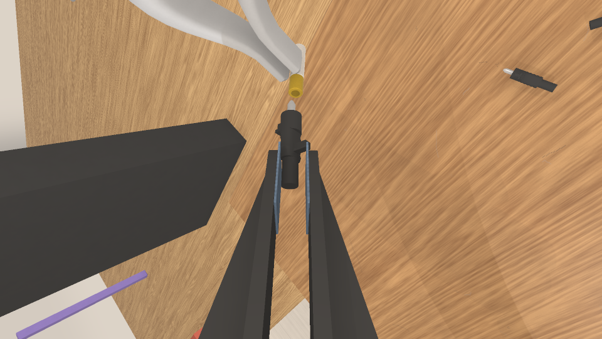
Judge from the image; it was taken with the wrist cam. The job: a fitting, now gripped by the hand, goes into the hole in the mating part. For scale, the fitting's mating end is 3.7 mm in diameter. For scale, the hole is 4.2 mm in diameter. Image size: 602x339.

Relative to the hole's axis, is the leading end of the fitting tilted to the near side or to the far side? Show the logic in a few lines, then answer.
If it were straight, the fitting would be seen about 49° from end-on
It's seen about 53° from end-on
Its back end leans 53 - 49 = 4° to the far side, so its leading end points to the near side
Answer: near side
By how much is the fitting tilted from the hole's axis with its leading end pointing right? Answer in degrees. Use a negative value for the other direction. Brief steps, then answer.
Leading end at (291, 101)
30 mm back along its center line: (290, 159)
If it were straight, that would be at (286, 156)
The difference has a component of 3.8 px right
At about 2.4 px/mm, that's 3.8 / 2.4 = 1.6 mm
Its back end leans asin(1.6 / 30) = 3° that way, so its leading end points left
Answer: -3
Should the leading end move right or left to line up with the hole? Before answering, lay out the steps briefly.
Leading end at (291, 101), hole at (295, 93)
Gap along the axis ≈ 4.9 mm
Pushed straight in, it lands at (292, 93)
Its miss has a component of 3.2 px left
Scale that way ≈ 2.13 px/mm
Offset = 3.2 / 2.13 = 1.5 mm
Answer: right
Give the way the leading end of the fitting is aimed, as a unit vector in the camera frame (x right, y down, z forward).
[0.00, -0.91, 0.42]
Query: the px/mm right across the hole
2.1
